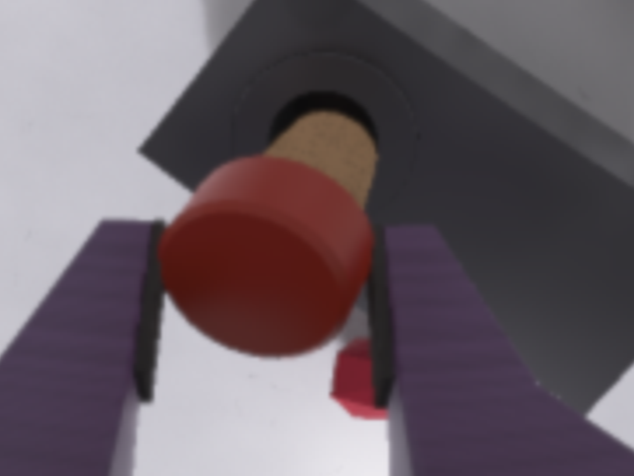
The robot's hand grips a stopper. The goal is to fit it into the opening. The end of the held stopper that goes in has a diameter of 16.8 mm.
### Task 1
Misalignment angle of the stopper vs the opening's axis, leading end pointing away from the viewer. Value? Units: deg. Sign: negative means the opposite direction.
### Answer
-14.7

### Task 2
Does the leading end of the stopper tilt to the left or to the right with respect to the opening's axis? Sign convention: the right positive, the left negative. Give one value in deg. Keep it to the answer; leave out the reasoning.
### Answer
7.4

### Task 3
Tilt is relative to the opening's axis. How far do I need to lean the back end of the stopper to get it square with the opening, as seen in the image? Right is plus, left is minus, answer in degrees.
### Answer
7.4°

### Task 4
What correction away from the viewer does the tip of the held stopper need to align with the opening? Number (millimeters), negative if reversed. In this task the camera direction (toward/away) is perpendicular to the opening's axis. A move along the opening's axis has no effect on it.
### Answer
3.3

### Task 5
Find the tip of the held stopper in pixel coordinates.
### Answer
[329, 153]

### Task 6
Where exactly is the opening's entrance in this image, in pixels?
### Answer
[322, 142]

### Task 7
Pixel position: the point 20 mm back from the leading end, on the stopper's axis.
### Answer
[287, 225]

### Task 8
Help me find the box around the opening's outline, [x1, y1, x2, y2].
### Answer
[268, 90, 378, 192]

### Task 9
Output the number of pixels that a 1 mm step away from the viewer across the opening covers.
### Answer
5.8

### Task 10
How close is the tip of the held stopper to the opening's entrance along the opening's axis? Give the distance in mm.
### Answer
15.8 mm

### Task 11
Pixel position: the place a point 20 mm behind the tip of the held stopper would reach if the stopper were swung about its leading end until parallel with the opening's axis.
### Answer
[317, 198]

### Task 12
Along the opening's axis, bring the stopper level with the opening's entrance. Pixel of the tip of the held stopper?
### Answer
[337, 125]
